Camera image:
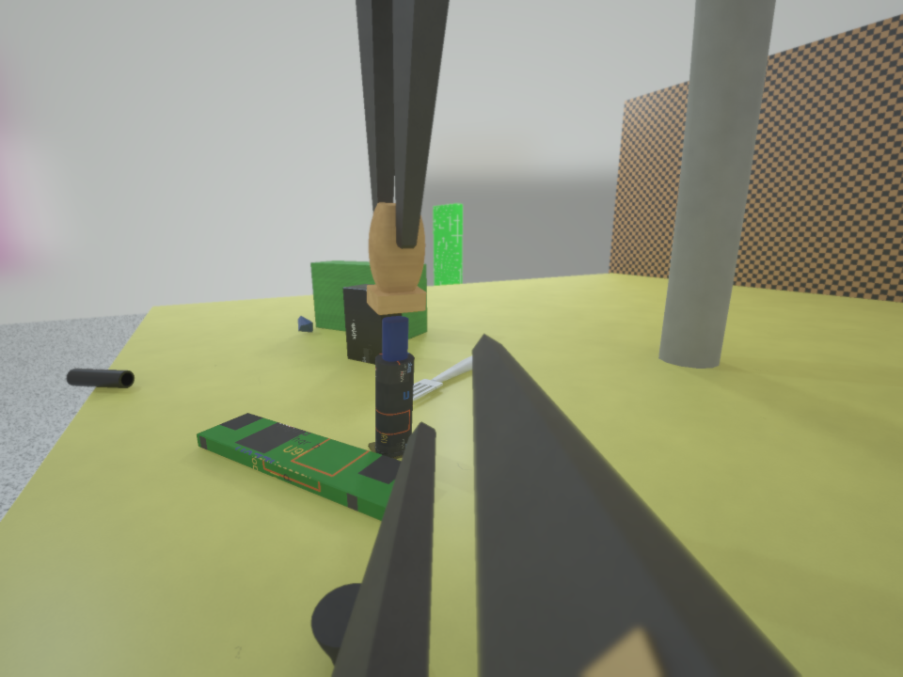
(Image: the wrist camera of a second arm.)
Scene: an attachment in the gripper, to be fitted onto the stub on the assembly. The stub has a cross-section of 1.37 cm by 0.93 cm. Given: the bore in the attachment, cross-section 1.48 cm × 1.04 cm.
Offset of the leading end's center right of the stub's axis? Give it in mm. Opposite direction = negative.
0

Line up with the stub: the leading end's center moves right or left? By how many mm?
0 mm

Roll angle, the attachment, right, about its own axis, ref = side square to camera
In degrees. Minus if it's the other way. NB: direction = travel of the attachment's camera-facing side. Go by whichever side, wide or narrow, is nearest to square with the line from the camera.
+20.0

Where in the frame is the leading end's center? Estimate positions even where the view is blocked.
[395, 306]

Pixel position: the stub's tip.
[395, 319]

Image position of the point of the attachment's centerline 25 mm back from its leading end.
[396, 257]

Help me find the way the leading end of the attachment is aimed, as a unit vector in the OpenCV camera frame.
[-0.07, 0.92, 0.37]

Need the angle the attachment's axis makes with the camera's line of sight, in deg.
71.9°

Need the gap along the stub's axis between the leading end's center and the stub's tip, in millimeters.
7 mm

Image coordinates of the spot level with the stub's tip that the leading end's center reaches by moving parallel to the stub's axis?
[395, 319]

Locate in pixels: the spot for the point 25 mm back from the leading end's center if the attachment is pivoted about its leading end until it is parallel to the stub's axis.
[396, 257]

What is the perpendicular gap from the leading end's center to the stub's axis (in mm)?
0 mm
